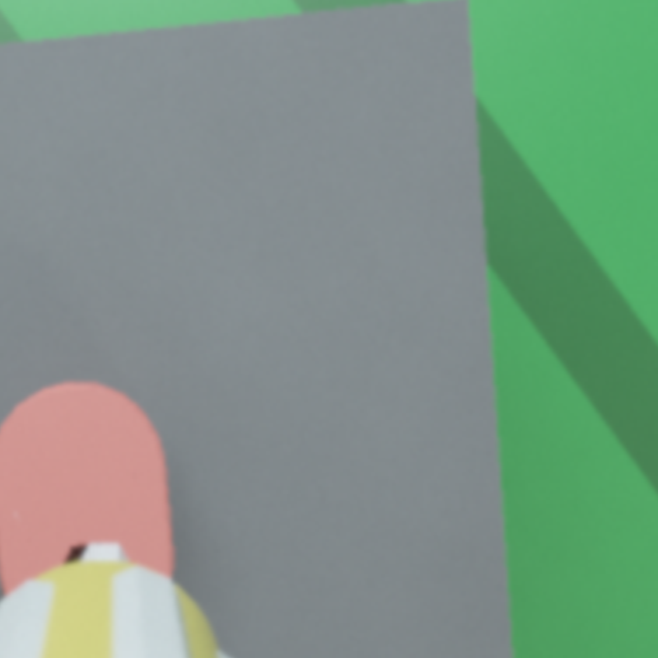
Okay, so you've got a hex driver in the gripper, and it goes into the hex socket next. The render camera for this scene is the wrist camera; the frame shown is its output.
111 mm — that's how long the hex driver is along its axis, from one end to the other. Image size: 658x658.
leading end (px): (104, 569)
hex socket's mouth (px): (87, 568)
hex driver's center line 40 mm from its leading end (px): (102, 650)
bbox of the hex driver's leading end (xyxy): [77, 544, 132, 594]
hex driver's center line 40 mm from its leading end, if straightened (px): (104, 630)
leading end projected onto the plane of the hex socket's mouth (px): (105, 542)

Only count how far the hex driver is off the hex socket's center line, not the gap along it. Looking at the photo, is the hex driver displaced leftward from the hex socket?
No

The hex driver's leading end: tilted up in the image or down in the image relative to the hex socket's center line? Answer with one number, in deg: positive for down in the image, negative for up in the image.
-2

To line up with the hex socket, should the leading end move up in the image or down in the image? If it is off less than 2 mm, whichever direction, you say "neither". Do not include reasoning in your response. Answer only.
down

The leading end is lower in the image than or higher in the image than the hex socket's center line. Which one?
higher

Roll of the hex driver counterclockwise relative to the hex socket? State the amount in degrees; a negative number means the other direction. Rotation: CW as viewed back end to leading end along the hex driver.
-5

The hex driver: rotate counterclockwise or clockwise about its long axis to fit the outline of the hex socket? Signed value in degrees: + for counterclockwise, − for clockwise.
5
